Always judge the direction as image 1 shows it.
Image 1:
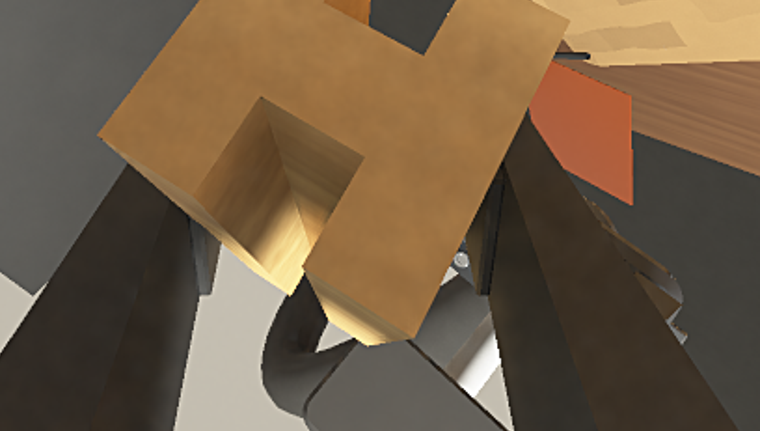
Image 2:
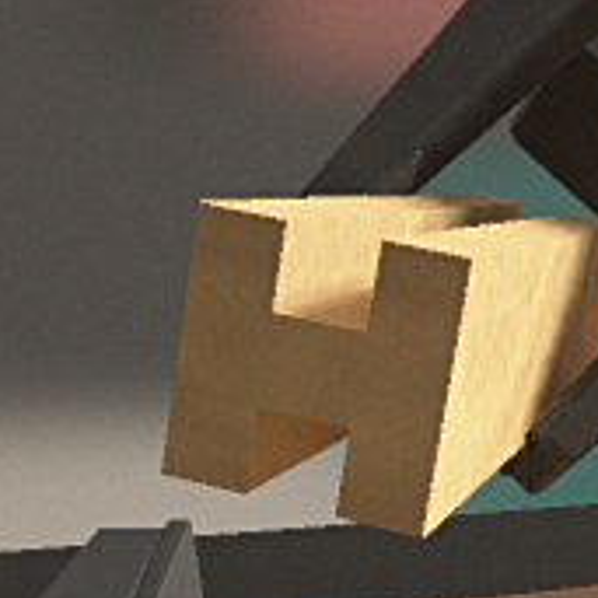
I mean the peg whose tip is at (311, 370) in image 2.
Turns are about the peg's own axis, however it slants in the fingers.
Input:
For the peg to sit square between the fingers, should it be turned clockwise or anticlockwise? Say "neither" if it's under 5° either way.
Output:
anticlockwise
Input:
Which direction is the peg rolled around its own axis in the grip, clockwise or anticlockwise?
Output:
clockwise
